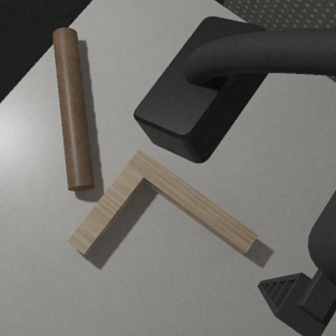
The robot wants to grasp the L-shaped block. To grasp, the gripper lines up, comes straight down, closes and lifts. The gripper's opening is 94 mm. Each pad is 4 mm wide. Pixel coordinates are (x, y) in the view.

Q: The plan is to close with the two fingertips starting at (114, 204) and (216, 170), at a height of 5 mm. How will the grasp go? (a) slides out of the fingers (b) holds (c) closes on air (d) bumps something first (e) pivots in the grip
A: d
